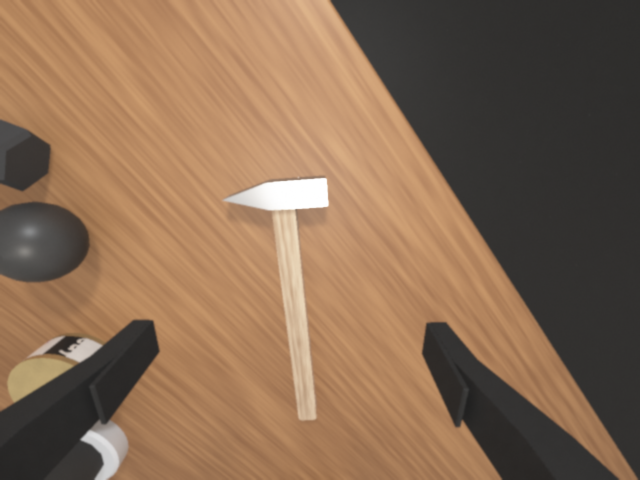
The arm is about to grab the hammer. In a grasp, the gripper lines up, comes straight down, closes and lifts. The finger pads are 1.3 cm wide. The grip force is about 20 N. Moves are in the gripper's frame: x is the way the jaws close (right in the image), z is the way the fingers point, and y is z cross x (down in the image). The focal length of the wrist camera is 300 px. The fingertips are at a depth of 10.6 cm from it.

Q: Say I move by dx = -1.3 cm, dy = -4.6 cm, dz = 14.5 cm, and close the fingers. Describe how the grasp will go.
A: The fingers miss it, and close on air.

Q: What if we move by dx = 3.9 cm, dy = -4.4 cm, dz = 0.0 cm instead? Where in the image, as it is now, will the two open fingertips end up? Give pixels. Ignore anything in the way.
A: (260, 216) and (568, 218)

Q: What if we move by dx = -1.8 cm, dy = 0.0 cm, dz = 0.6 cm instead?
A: (117, 325) and (370, 327)

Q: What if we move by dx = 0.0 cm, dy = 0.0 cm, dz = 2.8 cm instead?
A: (189, 295) and (403, 297)

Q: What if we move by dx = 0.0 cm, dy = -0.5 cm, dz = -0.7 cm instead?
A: (143, 335) and (432, 337)

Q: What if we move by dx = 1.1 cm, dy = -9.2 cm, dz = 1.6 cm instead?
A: (168, 48) and (479, 51)

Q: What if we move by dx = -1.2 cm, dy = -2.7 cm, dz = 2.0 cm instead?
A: (139, 243) and (383, 245)

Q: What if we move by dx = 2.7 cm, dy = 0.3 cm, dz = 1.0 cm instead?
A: (242, 326) and (485, 328)

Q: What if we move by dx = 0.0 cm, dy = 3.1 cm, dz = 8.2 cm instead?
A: (230, 294) and (376, 296)
